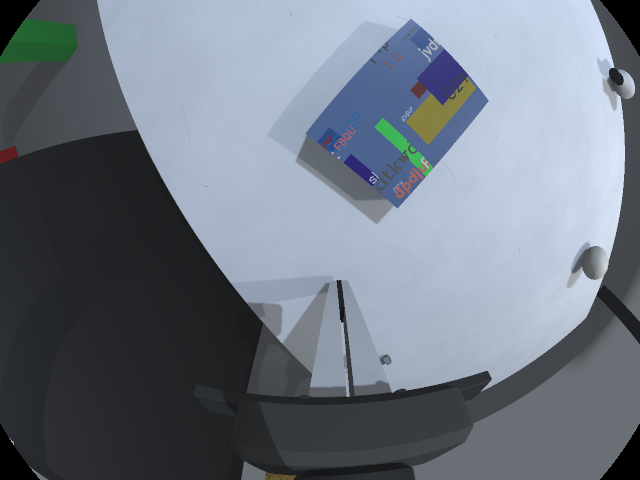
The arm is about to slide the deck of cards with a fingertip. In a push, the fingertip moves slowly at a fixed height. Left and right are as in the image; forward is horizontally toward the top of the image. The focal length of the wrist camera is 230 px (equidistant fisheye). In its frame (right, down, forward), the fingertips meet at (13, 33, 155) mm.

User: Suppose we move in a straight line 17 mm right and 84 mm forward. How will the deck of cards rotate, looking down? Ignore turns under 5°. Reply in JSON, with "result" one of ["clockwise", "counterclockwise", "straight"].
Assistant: {"result": "straight"}
